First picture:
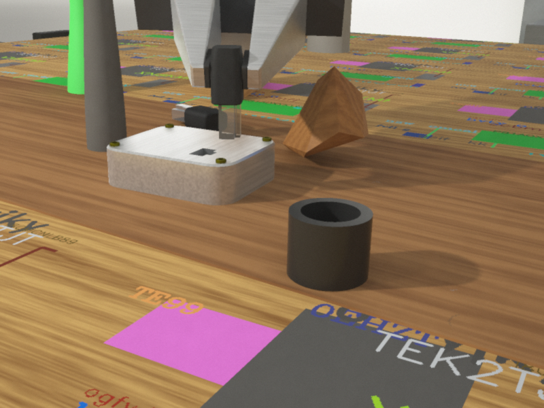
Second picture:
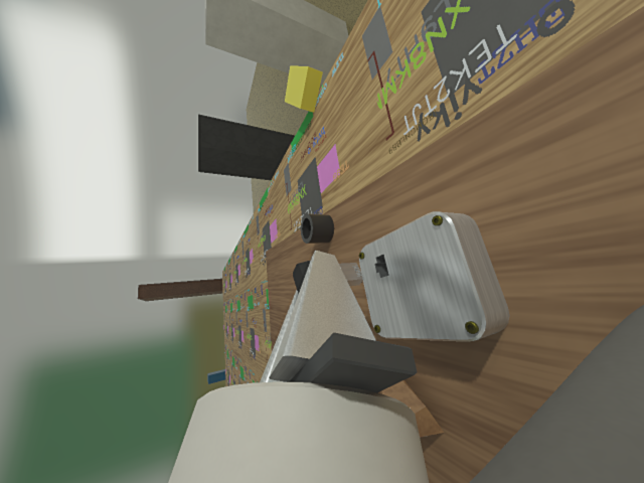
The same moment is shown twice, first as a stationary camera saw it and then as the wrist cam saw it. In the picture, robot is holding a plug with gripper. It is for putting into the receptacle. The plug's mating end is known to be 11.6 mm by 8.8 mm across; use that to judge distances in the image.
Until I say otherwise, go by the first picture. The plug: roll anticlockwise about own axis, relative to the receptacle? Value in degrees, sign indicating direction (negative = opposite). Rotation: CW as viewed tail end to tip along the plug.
+23
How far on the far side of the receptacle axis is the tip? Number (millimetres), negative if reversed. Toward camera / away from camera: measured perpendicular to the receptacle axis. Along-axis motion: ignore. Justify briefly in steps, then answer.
The first picture: tip at [228, 136], receptacle at [202, 152]
The second picture: tip at [358, 273], receptacle at [382, 266]
Let g be the gap along the axis, d the offset away from the first picture's camera, and s the offset to the right in the first picture
s ≈ 11.1 mm
In the first picture it looks 6.7 mm out along the axis: 0.97 g + 0.26 d - 0.01 s = 6.7
In the second picture it looks 3.4 mm across the axis (down is positive): 0.75 d + 0.66 s = 3.4
Solving: g = 8.4 mm, d = -5.2 mm
Final answer: -5.2
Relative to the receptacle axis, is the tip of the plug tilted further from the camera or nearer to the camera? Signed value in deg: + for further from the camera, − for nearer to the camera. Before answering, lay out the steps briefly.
If it were straight, the plug would be seen about 76° from end-on
It's seen about 77° from end-on
Its tail end leans 77 - 76 = 1° further from the camera, so its tip points nearer to the camera
Final answer: -1
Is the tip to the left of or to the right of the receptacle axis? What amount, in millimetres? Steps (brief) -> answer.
Tip at [228, 136], receptacle at [202, 152]
Gap along the axis ≈ 8.4 mm
Pushed straight in, it lands at [228, 155]
Its miss has a component of 25.3 px to the right
Scale that way ≈ 2.27 px/mm
Offset = 25.3 / 2.27 = 11.1 mm
Final answer: right, 11.1 mm
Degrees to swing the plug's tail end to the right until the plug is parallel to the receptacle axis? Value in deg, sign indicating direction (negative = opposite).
+1
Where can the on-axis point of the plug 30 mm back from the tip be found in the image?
[227, 66]
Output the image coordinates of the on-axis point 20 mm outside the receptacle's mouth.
[202, 107]
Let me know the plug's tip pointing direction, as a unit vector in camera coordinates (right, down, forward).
[-0.01, 0.95, 0.33]
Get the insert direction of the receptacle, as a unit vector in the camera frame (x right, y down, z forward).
[-0.02, 0.94, 0.33]
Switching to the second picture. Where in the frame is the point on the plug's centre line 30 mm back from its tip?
[312, 277]
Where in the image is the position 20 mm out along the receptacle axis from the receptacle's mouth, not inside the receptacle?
[353, 268]
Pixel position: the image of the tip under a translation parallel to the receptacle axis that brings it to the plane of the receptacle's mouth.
[369, 272]
